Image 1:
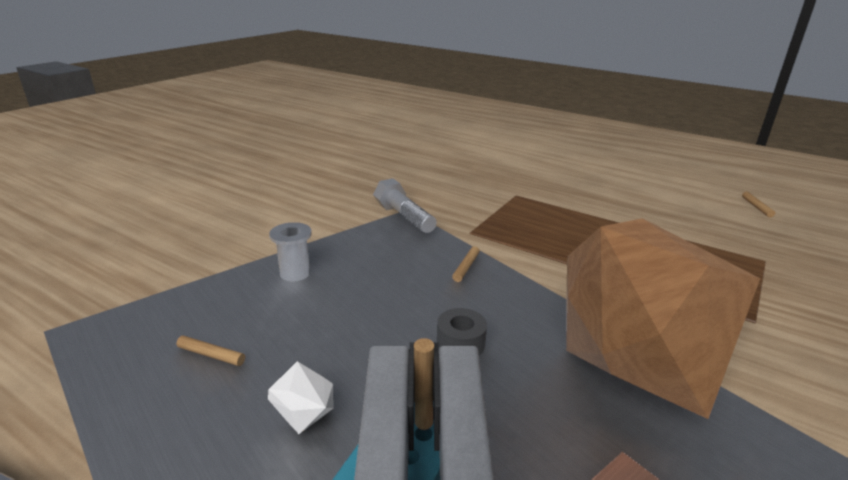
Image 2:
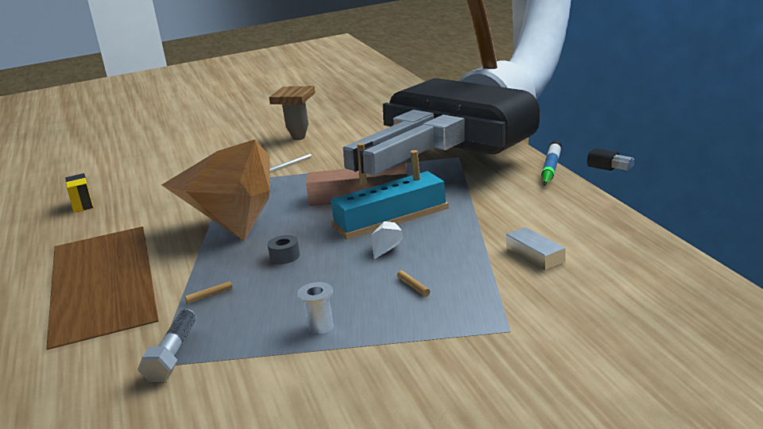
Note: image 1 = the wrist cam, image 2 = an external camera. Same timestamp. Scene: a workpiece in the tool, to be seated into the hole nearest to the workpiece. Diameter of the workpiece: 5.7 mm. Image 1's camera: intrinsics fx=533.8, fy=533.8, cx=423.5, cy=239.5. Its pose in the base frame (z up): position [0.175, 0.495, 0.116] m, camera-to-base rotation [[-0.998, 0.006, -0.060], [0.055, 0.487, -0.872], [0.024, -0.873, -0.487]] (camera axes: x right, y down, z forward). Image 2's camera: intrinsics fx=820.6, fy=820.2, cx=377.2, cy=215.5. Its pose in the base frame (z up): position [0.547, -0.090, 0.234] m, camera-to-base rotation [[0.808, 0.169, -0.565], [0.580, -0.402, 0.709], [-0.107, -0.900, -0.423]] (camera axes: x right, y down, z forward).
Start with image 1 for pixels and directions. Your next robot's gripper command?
Swing the workpiece's back end 4° away from the camera, pivoting on its bottom. Move the workpiece 2.9 mm away from the camera. Then slide it straight in.
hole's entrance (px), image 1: (423, 433)
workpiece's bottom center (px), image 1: (423, 422)
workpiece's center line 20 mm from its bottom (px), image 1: (423, 377)
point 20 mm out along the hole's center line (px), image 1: (424, 389)
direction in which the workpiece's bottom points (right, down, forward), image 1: [0.00, 0.84, 0.54]
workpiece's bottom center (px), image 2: (363, 183)
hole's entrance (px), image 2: (362, 195)
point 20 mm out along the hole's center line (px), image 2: (359, 171)
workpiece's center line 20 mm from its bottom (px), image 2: (361, 159)
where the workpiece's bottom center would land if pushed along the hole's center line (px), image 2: (364, 193)
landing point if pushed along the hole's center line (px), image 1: (423, 440)
